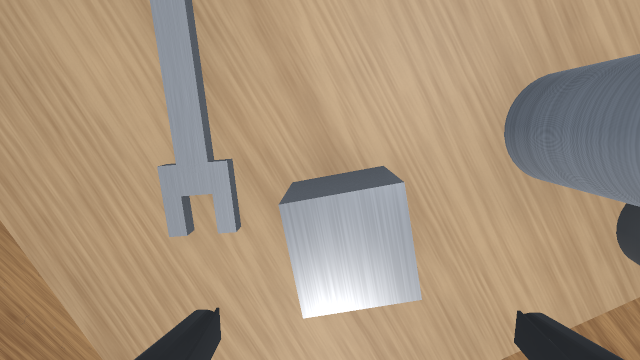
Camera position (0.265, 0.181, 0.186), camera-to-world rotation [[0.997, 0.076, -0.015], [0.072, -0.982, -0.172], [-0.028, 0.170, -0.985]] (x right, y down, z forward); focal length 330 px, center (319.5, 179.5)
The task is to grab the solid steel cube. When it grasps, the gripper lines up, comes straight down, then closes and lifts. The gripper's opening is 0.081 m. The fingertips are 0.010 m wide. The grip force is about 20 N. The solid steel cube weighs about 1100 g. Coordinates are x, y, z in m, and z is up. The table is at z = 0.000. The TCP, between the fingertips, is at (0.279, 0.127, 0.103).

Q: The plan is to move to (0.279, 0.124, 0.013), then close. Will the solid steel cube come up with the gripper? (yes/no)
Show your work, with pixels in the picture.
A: Open fingertips: (272, 230) and (421, 230)
Their height above the table: 0.013 m
Way in: clear.
The fingers overlap it by 0.040 m from their tips.
Width at the pads: 0.054 m
Once gripped, the pads press on it about 10° from head-on.
Weight: about 1100 g
Center of mass: (348, 232), 0.003 m horizontally from the middle of where it's gripped
The pads can hold that.
Answer: yes

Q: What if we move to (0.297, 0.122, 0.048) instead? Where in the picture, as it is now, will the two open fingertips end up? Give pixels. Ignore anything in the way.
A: (300, 263) and (484, 264)

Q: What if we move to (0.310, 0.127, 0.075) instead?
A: (328, 284) and (558, 286)

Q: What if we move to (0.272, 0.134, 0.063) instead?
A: (234, 244) and (442, 245)

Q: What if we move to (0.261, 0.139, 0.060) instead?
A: (210, 227) and (414, 228)

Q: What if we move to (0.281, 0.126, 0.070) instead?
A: (252, 273) and (470, 275)

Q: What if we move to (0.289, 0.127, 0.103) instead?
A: (256, 326) and (552, 329)

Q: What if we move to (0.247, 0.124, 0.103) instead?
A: (107, 323) and (396, 325)

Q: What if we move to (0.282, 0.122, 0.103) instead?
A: (228, 338) and (521, 341)
